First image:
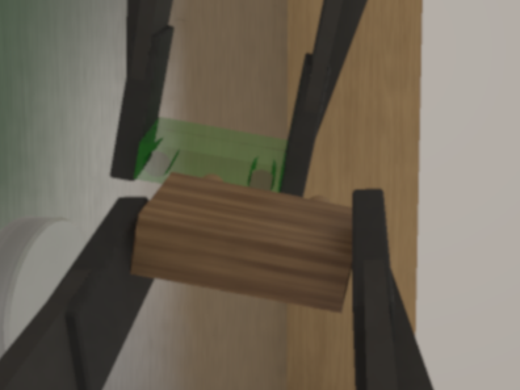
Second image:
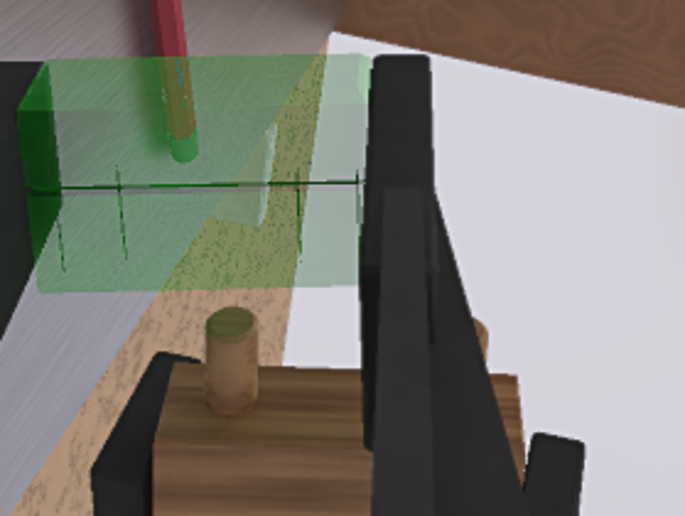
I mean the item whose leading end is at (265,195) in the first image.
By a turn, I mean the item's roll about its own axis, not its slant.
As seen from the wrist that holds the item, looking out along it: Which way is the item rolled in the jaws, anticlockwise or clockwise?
Clockwise

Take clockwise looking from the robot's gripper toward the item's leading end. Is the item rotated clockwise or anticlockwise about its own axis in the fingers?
Clockwise

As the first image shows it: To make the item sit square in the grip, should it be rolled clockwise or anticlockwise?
Anticlockwise

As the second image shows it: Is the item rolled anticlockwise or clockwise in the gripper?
Anticlockwise
